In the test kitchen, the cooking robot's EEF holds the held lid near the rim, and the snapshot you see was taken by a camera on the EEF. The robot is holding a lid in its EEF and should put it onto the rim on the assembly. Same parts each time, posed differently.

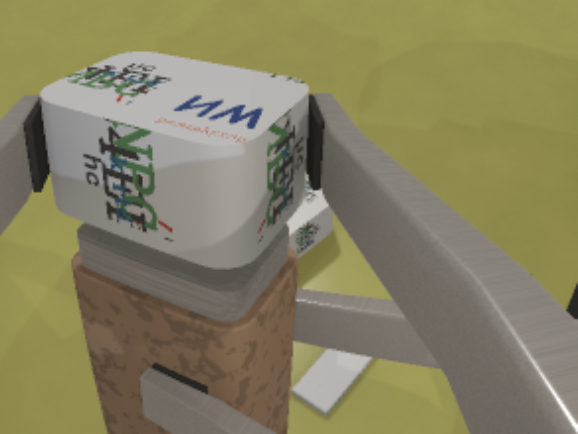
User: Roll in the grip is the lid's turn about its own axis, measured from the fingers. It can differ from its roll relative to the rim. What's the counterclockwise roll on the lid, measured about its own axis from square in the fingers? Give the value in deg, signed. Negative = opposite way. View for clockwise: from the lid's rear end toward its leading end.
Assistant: -31

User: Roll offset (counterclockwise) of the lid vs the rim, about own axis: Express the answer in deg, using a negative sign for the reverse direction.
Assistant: 0

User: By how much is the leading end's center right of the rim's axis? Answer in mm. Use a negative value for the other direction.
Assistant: -0.4

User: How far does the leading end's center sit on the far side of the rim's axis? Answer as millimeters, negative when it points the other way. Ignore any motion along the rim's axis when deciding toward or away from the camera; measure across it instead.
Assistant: -0.3

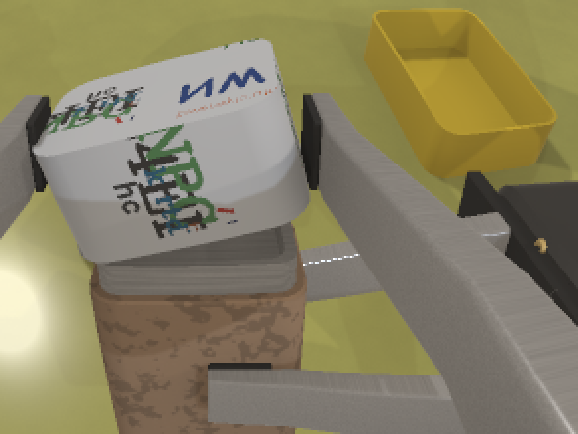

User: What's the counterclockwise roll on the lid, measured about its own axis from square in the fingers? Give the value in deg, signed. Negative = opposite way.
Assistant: -3

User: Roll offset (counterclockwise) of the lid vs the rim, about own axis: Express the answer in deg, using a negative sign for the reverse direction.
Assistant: -3

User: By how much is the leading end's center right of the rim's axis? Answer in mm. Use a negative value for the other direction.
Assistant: 0.0

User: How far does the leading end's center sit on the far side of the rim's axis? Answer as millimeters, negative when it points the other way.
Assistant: +0.1

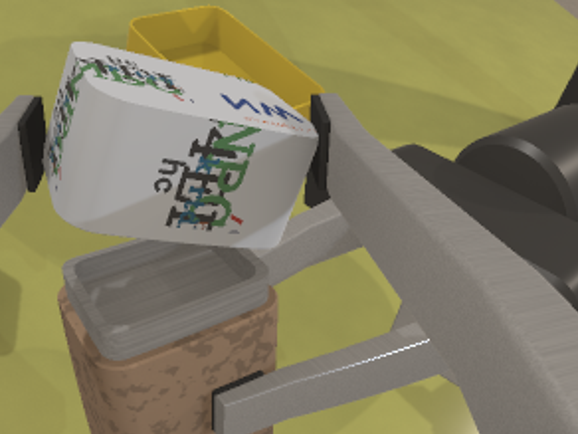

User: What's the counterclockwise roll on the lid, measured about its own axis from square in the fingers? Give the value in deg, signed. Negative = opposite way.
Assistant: +21

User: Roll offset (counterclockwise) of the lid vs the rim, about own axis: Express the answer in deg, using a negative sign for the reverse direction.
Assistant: -10

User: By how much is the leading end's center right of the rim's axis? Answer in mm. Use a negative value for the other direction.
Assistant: 0.0

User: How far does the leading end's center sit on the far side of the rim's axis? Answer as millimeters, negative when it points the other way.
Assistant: 0.0

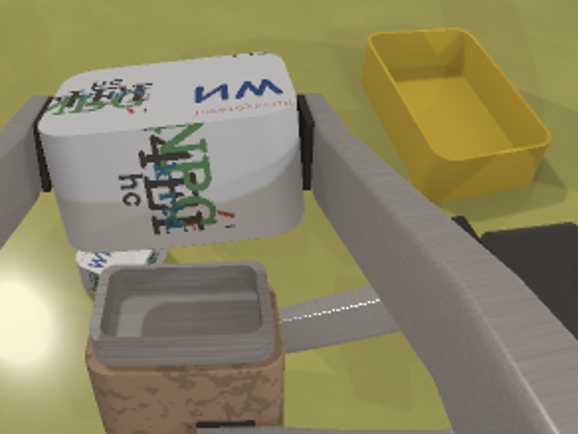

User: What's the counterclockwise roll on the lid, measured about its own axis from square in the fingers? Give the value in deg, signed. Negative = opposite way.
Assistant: 0

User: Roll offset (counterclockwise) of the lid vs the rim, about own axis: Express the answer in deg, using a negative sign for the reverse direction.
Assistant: 0

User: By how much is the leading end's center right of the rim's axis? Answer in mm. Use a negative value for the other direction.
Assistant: +3.2

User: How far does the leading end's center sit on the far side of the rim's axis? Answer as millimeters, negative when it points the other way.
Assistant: +0.1

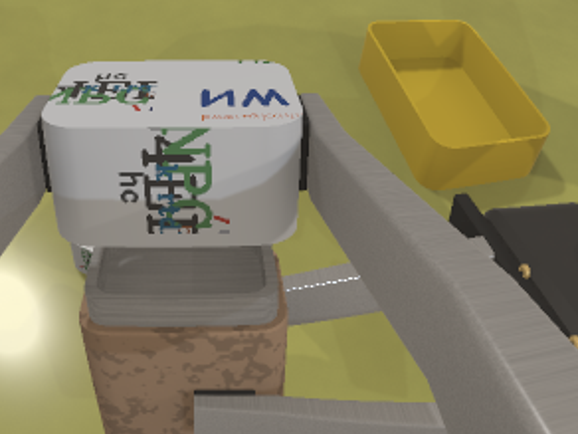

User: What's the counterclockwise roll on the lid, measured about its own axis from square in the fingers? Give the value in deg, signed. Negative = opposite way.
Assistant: 0

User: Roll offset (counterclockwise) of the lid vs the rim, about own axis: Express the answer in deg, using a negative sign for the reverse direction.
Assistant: 0

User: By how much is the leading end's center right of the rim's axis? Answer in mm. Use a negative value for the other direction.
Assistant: 0.0

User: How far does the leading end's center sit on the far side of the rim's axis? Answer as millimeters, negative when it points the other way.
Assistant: 0.0

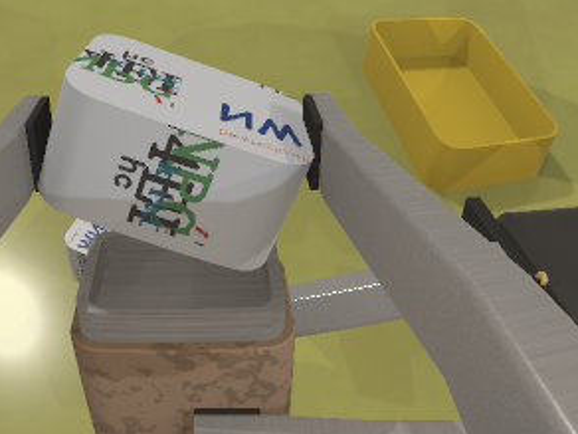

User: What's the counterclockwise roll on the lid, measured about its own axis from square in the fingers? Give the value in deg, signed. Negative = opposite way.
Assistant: -5

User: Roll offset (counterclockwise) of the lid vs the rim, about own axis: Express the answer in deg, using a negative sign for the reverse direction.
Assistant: -5

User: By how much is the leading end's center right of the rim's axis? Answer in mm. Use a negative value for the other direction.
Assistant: -3.6

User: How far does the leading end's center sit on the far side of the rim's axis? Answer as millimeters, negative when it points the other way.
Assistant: +10.0

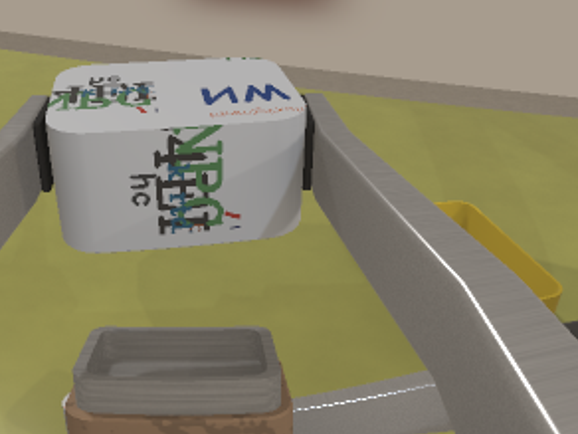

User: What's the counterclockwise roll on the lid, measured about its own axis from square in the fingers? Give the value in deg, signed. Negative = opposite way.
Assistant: +8

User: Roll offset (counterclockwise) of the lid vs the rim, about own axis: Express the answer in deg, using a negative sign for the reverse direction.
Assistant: +8

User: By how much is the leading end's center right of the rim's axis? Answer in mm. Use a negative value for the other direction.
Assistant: +1.1

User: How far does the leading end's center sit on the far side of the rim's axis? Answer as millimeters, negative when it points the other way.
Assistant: +6.2

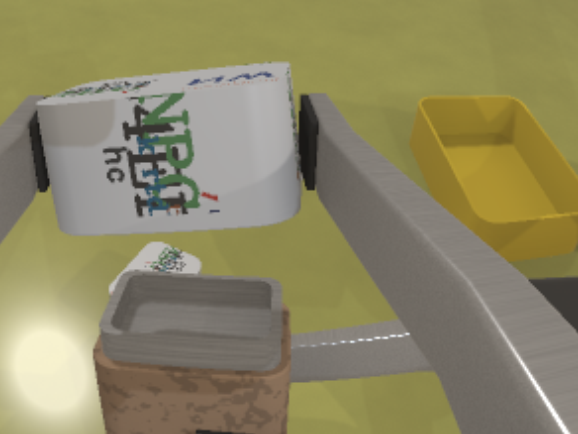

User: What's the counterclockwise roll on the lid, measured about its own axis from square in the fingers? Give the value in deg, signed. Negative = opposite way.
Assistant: -10

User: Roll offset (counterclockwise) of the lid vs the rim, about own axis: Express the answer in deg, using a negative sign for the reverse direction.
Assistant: -3

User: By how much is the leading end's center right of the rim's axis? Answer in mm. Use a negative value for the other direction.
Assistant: -1.2

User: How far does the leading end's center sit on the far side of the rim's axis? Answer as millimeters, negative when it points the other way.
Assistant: -8.0
